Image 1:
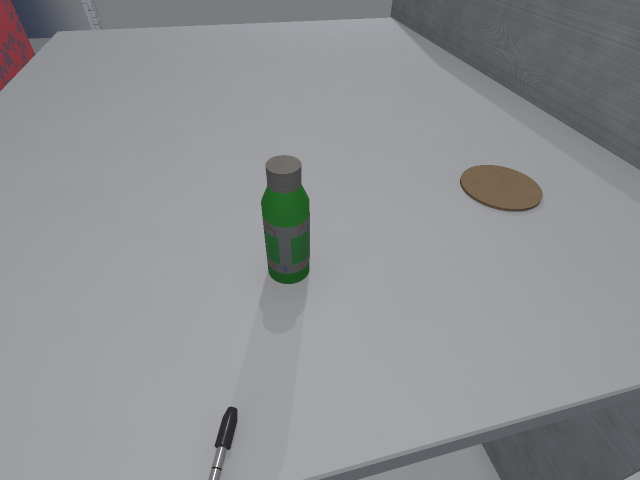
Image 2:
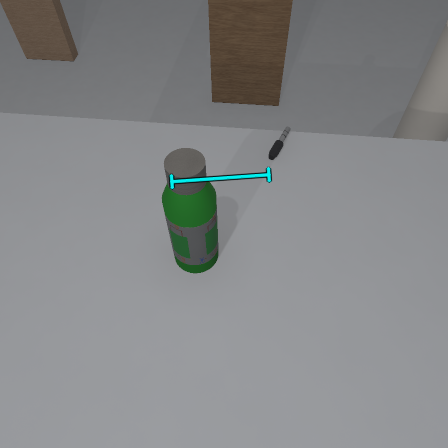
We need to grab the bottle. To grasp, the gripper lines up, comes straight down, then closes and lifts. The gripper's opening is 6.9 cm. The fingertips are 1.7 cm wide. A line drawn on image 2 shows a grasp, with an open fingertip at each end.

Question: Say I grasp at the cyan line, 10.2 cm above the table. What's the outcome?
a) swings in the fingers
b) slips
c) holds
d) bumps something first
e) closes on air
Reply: d
